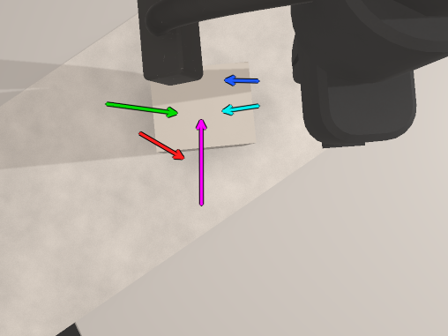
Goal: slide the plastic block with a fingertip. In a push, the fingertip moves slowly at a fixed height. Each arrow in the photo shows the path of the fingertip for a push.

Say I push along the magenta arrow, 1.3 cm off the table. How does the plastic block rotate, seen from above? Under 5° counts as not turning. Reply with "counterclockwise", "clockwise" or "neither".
neither
